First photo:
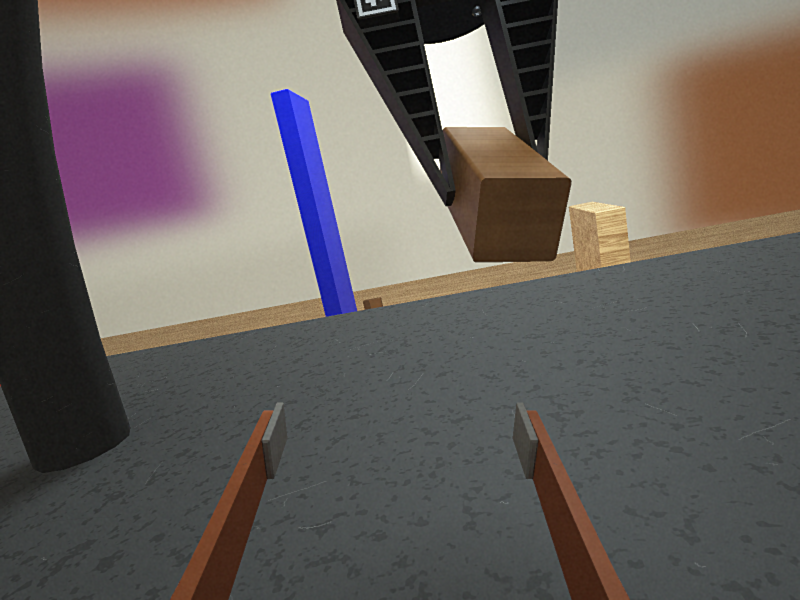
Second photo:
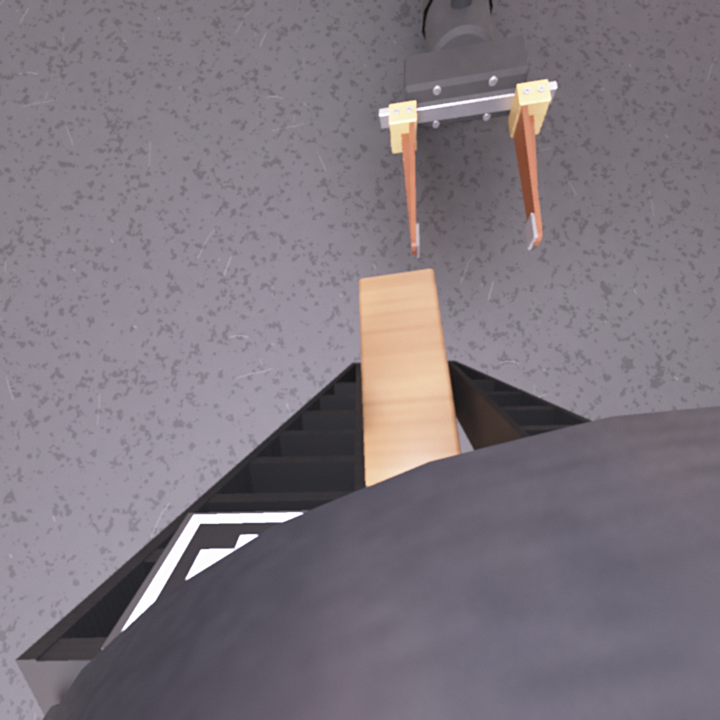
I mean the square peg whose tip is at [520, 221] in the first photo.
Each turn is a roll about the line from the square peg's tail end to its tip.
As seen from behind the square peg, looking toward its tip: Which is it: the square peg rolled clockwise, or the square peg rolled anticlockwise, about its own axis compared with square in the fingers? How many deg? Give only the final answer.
11 deg anticlockwise
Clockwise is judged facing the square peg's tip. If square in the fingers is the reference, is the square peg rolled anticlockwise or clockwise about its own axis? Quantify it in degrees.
11 deg clockwise
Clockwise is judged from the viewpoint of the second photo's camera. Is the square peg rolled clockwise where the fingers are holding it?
no
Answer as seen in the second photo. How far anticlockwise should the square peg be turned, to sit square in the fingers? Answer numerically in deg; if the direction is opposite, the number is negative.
-11
